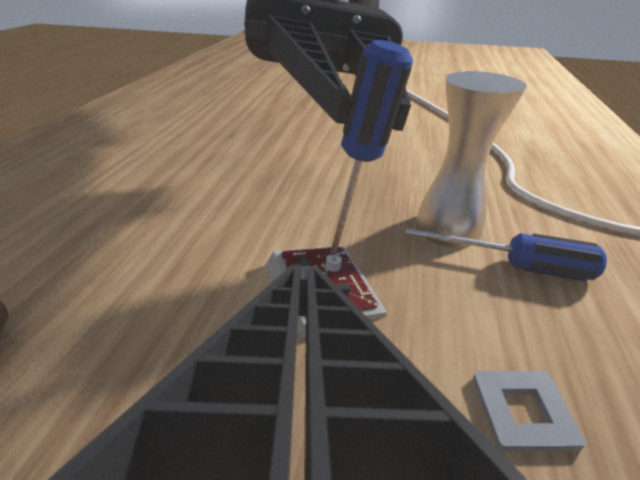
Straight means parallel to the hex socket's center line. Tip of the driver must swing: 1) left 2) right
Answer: 2

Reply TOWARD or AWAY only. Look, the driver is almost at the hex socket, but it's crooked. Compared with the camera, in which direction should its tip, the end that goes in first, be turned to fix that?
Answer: TOWARD

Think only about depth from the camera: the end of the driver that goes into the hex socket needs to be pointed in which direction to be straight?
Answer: Toward the camera

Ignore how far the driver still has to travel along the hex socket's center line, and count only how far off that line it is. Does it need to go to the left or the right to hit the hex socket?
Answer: right

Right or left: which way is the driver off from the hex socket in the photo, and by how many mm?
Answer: Left, 1.6 mm

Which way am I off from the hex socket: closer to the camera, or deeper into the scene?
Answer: Deeper into the scene.

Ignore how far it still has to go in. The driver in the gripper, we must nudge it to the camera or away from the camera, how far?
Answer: To the camera, 2.6 mm.
